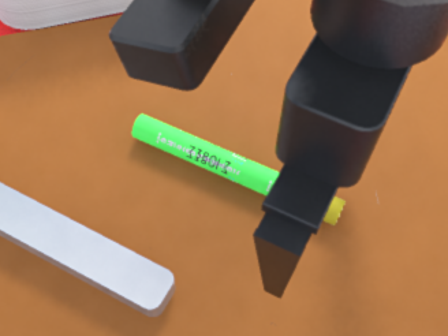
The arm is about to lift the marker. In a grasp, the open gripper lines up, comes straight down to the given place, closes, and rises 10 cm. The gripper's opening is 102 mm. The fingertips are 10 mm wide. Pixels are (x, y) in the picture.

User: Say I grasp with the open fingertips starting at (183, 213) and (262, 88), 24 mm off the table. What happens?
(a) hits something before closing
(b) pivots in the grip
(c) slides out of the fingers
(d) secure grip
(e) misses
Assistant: e
